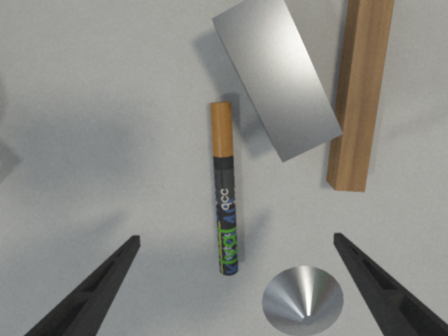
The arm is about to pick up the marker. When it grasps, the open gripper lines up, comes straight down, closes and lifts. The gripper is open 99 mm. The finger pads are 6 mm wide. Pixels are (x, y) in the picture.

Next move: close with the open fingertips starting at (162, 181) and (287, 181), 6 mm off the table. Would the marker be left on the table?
No.
